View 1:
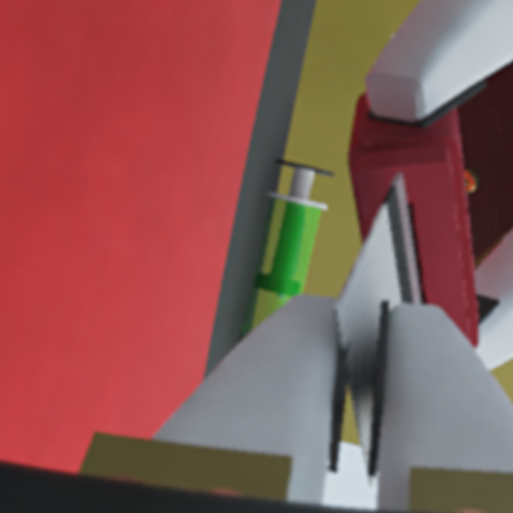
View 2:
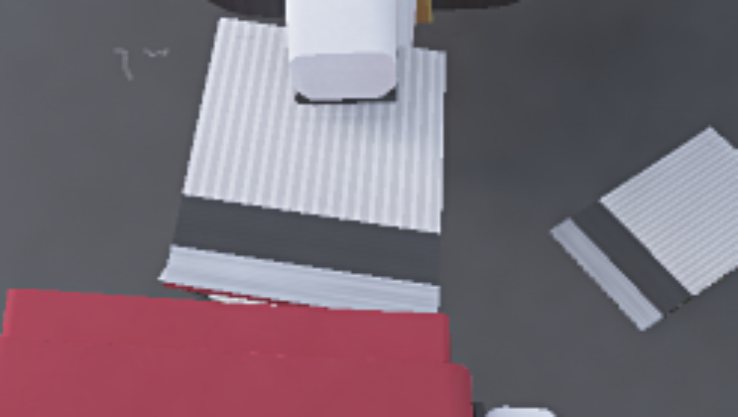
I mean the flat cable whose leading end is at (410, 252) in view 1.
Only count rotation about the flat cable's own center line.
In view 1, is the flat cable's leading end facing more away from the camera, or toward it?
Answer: Away
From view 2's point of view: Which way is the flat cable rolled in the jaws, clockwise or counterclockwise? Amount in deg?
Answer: Clockwise, 13 degrees
